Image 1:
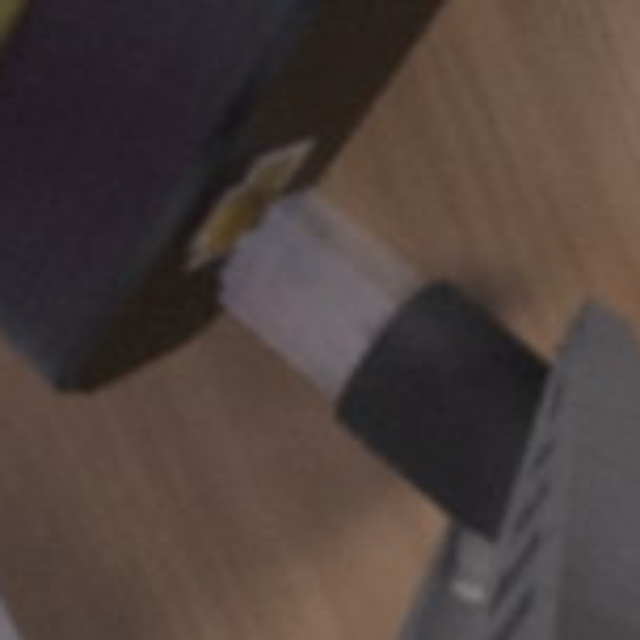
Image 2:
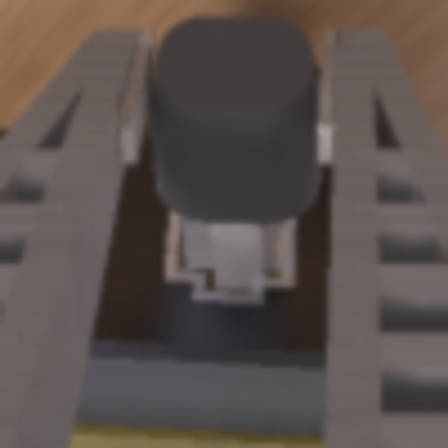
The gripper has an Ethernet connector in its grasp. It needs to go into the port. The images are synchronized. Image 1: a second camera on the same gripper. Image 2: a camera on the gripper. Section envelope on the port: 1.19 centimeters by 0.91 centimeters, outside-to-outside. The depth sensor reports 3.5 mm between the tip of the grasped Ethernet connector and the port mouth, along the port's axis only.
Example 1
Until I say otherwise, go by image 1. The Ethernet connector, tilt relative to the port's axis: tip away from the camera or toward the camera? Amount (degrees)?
away, 3.9°

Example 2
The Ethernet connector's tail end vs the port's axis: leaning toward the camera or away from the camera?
toward

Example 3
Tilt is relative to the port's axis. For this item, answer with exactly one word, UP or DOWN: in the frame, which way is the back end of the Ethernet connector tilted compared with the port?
UP

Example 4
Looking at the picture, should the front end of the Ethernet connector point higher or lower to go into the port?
higher

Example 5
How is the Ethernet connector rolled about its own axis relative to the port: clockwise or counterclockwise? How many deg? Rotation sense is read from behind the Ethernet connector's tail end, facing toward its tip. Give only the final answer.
clockwise, 0.2°

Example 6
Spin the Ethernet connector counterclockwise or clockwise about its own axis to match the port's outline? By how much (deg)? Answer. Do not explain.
counterclockwise, 0.2°

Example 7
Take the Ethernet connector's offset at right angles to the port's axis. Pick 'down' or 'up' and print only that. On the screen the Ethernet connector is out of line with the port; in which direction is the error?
down

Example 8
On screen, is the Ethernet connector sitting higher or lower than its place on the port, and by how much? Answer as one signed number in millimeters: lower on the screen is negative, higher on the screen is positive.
-2 mm

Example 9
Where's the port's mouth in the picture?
[250, 204]

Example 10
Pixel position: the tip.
[263, 242]

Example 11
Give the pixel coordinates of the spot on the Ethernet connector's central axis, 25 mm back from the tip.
[473, 418]

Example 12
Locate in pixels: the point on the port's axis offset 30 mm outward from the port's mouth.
[488, 429]

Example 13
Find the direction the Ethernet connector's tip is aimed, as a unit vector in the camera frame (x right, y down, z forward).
[-0.77, -0.63, 0.07]

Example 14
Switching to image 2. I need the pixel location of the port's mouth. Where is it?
[231, 246]

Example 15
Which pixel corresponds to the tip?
[241, 243]

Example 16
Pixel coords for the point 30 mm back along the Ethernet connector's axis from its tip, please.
[236, 94]

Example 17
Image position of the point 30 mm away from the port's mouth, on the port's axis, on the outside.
[250, 96]

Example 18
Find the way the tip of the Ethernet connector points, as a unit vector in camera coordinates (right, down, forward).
[-0.05, 0.60, 0.80]

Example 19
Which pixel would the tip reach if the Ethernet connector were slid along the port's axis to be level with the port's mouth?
[239, 259]

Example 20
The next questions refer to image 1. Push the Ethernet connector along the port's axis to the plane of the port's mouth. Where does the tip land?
[235, 215]

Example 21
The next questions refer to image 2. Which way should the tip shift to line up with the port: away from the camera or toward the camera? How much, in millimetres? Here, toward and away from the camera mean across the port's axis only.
away, 1 mm

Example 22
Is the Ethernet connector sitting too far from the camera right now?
No
